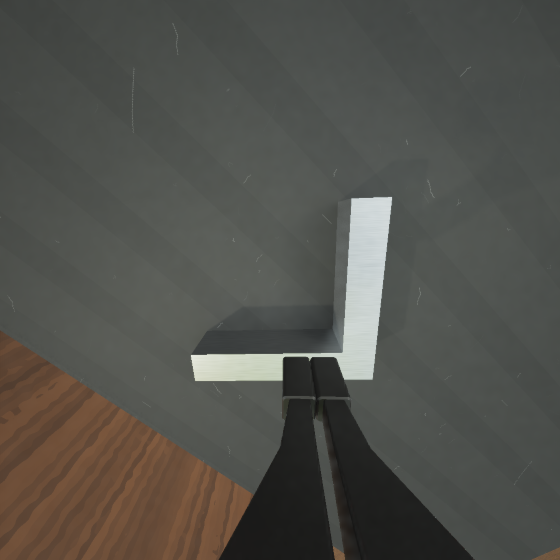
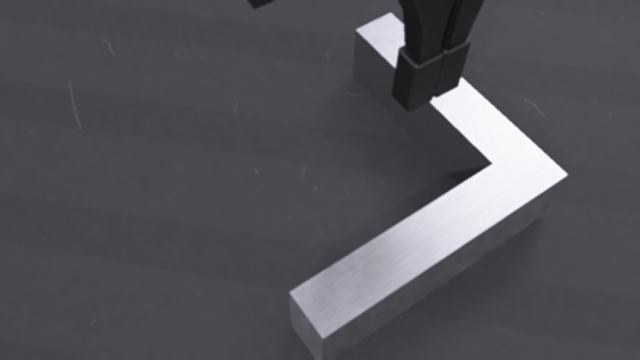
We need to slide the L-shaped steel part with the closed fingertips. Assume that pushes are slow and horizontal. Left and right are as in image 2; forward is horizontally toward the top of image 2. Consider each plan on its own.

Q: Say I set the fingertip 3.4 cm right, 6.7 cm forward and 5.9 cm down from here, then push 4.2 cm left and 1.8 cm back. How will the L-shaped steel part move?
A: It slides, and turns counterclockwise by about 20° (seen from above).

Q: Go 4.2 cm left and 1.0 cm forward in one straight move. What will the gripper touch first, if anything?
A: Nothing

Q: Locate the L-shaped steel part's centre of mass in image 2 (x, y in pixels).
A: (431, 180)

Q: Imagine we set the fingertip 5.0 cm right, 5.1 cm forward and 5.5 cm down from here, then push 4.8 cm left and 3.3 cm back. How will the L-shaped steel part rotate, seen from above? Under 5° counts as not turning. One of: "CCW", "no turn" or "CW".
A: CCW

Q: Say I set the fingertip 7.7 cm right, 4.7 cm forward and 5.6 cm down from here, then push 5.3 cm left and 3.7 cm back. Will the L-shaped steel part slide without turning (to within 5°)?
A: Yes

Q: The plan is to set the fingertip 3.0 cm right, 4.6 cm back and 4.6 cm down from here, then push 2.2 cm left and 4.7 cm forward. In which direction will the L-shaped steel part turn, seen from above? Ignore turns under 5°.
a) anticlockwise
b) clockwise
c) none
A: c

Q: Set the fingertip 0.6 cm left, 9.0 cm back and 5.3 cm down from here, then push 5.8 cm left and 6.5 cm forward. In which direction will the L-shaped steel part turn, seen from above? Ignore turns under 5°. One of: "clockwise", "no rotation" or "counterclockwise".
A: clockwise

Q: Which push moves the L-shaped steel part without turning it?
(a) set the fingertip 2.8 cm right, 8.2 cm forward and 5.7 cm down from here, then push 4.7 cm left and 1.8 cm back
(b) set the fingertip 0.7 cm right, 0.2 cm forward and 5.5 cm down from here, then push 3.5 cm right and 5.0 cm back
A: (b)

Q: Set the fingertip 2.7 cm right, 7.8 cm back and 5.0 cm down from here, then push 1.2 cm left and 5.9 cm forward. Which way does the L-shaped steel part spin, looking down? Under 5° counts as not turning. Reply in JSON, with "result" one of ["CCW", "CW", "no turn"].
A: {"result": "no turn"}

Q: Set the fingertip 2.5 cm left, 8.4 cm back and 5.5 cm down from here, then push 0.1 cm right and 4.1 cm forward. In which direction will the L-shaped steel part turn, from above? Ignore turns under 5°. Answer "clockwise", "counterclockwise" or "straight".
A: clockwise

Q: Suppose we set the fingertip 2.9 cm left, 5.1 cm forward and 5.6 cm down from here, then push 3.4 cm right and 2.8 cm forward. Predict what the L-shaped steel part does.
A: It slides, and turns clockwise by about 20° (seen from above).

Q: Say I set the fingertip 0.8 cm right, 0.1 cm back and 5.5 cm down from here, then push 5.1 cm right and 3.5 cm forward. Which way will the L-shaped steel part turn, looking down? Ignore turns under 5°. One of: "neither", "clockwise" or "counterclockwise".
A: neither

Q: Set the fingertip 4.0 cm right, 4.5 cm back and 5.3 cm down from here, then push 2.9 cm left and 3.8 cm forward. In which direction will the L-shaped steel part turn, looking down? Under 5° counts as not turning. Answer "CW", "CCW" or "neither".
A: neither
